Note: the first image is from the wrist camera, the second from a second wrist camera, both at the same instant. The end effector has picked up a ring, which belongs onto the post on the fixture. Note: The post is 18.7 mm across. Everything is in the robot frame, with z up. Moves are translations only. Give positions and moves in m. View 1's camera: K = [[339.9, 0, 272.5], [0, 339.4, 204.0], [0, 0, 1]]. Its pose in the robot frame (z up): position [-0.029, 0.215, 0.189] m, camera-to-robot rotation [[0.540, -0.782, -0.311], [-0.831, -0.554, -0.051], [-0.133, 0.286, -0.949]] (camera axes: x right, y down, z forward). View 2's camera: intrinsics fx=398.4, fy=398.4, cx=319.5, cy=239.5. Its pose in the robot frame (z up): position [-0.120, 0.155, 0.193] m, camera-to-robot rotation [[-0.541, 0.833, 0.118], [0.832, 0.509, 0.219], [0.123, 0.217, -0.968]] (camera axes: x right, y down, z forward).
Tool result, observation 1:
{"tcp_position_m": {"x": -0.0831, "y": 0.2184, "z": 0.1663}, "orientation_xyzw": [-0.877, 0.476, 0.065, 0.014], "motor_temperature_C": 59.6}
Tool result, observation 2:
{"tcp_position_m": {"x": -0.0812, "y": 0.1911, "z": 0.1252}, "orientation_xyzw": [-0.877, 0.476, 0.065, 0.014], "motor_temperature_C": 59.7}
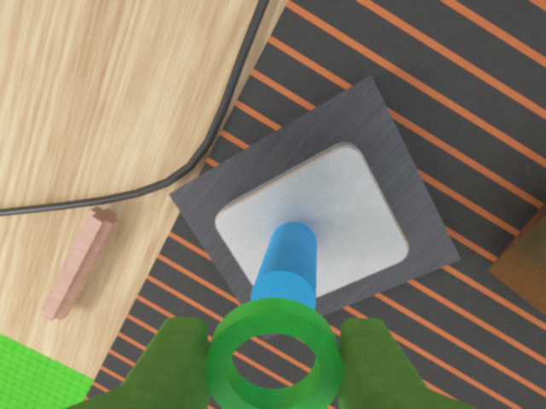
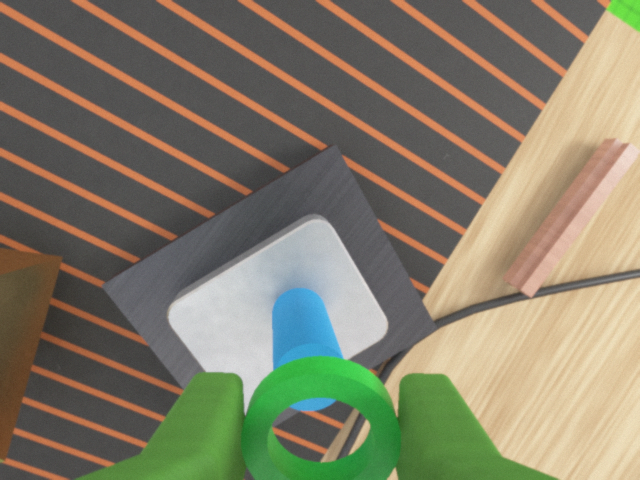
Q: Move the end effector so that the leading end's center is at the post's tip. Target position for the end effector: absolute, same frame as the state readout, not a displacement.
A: {"x": -0.0793, "y": 0.1922, "z": 0.1060}
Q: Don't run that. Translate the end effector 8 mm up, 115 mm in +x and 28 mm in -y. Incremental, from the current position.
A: {"x": 0.1150, "y": -0.0280, "z": 0.0080}
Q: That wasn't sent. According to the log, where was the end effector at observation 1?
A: {"x": -0.0831, "y": 0.2184, "z": 0.1663}
